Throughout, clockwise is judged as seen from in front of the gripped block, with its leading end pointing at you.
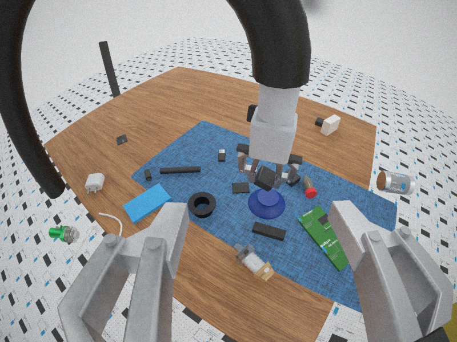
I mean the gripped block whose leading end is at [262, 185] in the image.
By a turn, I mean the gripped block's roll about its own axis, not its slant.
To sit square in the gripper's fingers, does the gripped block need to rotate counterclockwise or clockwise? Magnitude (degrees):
21 degrees counterclockwise
